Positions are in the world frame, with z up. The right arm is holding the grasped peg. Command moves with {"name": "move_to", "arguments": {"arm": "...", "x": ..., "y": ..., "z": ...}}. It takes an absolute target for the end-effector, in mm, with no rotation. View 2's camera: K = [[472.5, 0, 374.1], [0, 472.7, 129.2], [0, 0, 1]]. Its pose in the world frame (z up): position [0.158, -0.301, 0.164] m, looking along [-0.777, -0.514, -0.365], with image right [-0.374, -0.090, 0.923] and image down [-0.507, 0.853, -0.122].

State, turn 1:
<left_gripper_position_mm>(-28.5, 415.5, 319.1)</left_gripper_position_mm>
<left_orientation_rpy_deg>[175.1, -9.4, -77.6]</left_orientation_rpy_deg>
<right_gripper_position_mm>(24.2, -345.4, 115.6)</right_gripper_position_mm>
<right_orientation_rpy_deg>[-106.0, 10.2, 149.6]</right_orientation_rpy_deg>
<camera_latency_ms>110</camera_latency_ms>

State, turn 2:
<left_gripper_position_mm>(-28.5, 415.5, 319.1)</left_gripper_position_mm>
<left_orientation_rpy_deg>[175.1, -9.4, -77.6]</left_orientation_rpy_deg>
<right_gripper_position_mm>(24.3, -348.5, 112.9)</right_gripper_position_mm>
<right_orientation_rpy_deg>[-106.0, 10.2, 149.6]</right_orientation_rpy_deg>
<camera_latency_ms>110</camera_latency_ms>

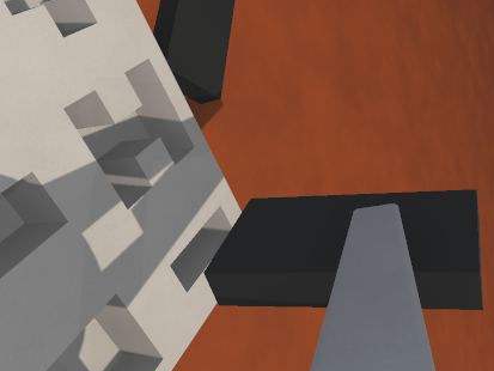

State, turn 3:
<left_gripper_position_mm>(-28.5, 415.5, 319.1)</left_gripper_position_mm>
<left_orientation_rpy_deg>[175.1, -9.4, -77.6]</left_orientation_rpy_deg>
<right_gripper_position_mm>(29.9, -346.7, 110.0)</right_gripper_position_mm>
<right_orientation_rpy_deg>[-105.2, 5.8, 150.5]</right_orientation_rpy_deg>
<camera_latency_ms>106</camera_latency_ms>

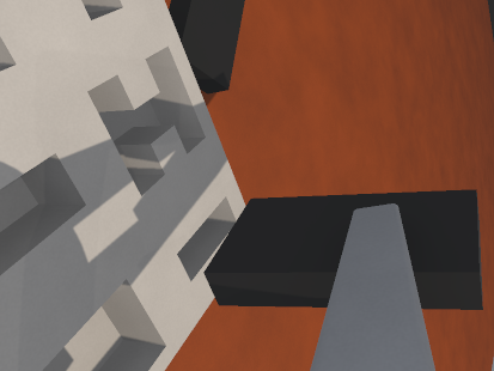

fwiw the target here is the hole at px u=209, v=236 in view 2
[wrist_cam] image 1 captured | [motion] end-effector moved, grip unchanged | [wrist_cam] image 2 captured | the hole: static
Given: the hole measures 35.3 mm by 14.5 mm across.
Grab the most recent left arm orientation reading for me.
[175.1, -9.4, -77.6]

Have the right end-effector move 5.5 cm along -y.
{"name": "move_to", "arguments": {"arm": "right", "x": 29.9, "y": -401.7, "z": 110.0}}

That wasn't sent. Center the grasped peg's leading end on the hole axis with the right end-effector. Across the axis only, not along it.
{"name": "move_to", "arguments": {"arm": "right", "x": -2.4, "y": -360.2, "z": 107.8}}
